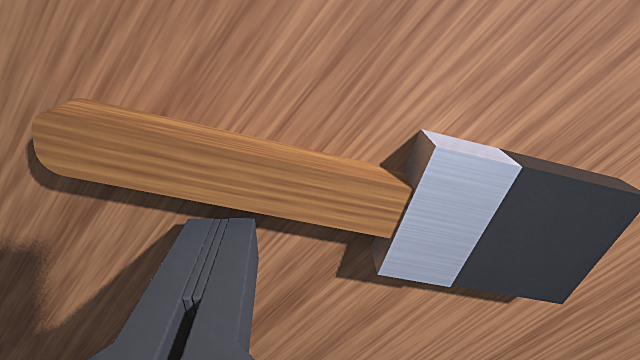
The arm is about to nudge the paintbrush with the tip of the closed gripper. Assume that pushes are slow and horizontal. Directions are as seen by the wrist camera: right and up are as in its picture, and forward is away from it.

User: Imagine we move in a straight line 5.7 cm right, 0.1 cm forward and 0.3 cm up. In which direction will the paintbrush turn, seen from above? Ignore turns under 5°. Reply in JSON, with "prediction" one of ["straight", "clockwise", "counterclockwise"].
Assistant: {"prediction": "straight"}
